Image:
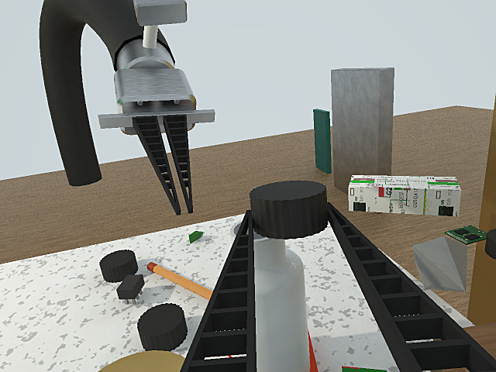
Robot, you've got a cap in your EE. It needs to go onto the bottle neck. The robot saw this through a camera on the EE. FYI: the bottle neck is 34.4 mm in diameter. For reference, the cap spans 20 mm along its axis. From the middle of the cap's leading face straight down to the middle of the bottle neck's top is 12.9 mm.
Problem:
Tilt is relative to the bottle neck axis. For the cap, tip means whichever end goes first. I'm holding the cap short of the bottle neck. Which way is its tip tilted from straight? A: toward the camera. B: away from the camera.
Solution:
A

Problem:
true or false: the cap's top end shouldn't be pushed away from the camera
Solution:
true

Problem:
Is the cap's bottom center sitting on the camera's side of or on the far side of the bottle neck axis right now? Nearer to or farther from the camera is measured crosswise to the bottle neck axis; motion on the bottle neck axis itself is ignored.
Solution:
camera's side

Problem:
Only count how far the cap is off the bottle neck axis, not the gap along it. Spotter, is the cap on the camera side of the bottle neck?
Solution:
Yes
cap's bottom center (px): (290, 224)
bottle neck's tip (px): (256, 228)
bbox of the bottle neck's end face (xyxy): [229, 216, 282, 241]
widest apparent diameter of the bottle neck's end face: 53 px
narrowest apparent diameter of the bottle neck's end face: 24 px
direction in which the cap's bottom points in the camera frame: [0.11, 0.97, 0.23]
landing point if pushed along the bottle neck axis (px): (291, 246)
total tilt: 6°
